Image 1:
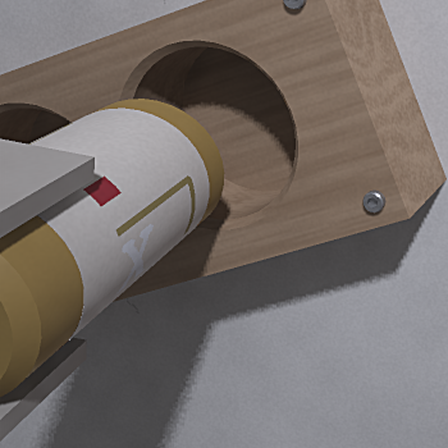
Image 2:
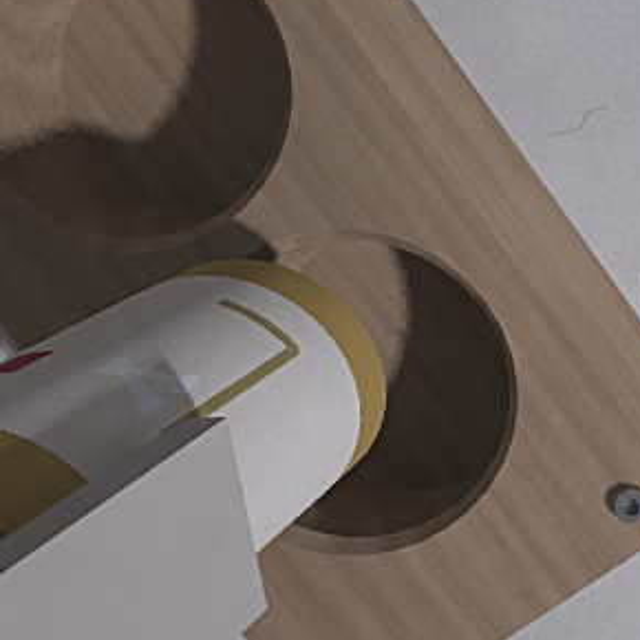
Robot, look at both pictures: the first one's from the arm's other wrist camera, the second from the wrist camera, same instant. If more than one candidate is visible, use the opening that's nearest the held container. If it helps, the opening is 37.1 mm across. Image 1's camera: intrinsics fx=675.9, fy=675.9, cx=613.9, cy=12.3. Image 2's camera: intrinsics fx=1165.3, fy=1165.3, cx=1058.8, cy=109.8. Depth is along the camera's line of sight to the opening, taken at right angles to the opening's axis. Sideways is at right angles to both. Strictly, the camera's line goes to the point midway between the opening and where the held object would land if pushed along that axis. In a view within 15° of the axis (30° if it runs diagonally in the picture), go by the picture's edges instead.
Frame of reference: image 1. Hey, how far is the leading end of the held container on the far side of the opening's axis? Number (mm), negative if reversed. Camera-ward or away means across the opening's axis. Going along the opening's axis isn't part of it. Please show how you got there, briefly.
Image 1: leading end at (157, 163), opening at (206, 137)
Image 2: leading end at (270, 370), opening at (347, 394)
Let g be the gap along the axis, d the offset away from image 1's camera, and s the offset downward in image 1
s ≈ 0.6 mm
In image 1 it looks 9.3 mm out along the axis: 0.67 g + 0.74 d = 9.3
In image 2 it looks -6.7 mm across the axis (down is positive): -0.99 d + 0.16 s = -6.7
Solving: g = 6.3 mm, d = 6.9 mm
Answer: 6.9
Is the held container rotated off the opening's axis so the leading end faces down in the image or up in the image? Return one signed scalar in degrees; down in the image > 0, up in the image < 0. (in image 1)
-7
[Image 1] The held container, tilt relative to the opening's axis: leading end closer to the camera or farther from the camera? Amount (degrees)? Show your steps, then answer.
If it were straight, the held container would be seen about 45° from end-on
It's seen about 41° from end-on
Its rear end leans 45 - 41 = 4° closer to the camera, so its leading end points farther from the camera
Answer: 4° farther
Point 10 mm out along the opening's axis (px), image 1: (168, 154)
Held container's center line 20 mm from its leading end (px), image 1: (78, 216)
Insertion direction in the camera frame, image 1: [0.13, -0.15, 0.98]
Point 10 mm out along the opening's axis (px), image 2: (296, 423)
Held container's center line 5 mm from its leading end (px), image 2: (240, 390)
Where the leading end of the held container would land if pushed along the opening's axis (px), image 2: (303, 354)
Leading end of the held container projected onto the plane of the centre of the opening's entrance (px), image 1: (181, 152)
